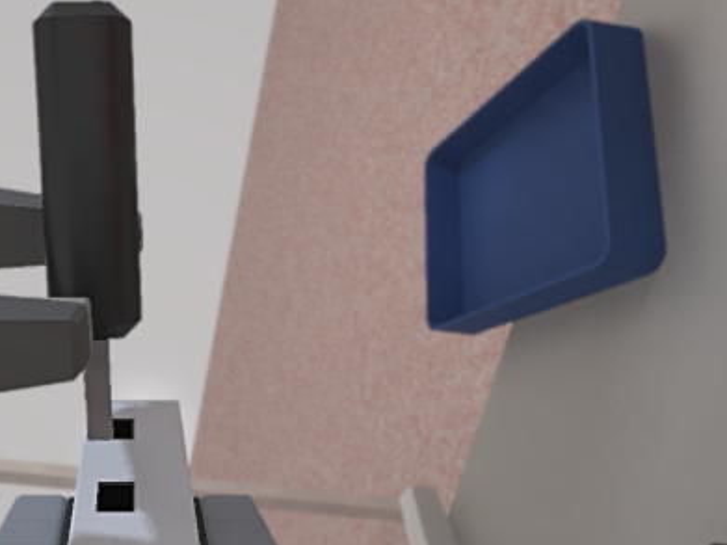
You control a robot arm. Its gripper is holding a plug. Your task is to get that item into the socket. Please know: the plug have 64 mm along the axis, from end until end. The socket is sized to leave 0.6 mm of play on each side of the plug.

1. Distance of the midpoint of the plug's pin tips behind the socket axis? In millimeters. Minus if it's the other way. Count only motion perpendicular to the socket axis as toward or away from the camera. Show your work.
Leading end at (96, 414), socket at (117, 459)
Gap along the axis ≈ 6.5 mm
Pushed straight in, it lands at (97, 446)
Its miss has a component of 13.3 px away from the viewer
Scale that way ≈ 2.96 px/mm
Offset = 13.3 / 2.96 = 4.5 mm
Answer: +4.5
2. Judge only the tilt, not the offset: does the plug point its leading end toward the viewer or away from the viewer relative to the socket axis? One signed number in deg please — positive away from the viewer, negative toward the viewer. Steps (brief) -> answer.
If it were straight, the plug would be seen about 62° from end-on
It's seen about 73° from end-on
Its tail end leans 73 - 62 = 11° away from the viewer, so its leading end points toward the viewer
Answer: -11
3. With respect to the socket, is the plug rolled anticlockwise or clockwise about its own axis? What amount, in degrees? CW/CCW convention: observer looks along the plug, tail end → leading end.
anticlockwise, 6°
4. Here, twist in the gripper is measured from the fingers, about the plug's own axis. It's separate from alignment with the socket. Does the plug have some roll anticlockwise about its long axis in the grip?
yes
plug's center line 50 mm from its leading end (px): (83, 124)
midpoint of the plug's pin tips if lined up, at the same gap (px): (117, 426)
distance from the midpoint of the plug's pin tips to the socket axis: 5.7 mm
